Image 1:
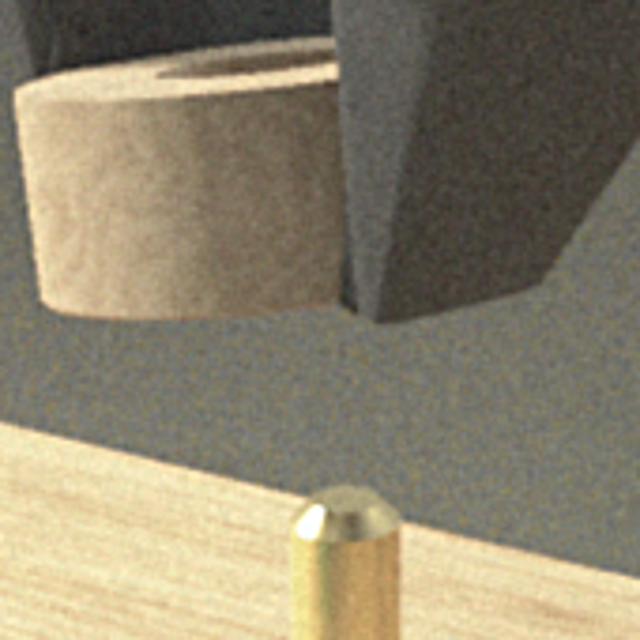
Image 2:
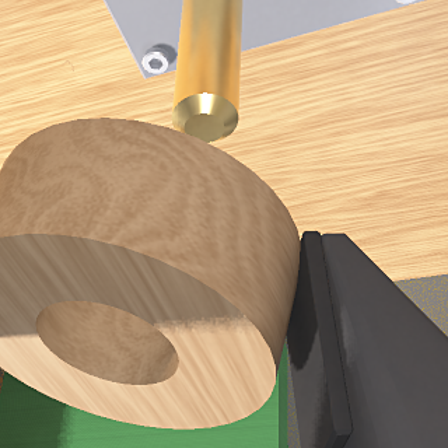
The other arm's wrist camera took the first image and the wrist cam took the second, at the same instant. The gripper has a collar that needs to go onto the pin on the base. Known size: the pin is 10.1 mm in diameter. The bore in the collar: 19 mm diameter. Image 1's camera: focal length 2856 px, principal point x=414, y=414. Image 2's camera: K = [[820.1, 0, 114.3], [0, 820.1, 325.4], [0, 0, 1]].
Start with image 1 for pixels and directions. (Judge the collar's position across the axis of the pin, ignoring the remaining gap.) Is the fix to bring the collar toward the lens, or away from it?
Toward the lens, 5.1 mm.
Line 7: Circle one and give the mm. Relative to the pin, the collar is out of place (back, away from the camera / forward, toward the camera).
Back, away from the camera, 5.1 mm
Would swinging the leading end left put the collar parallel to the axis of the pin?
yes
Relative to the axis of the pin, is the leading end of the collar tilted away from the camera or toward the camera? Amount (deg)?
toward, 9°
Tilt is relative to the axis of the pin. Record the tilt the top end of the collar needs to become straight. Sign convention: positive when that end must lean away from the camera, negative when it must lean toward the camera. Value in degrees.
-9°
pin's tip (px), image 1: x=345, y=499
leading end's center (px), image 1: x=285, y=270
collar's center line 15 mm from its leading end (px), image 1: x=266, y=102
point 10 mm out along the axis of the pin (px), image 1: x=344, y=394
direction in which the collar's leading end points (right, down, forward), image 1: [0.10, 0.97, 0.21]
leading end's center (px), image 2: x=145, y=235
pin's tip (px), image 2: x=204, y=128
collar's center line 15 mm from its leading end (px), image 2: x=114, y=324
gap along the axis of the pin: 19.9 mm
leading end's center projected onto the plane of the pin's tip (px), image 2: x=156, y=131
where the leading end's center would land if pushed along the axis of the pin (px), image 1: x=288, y=477
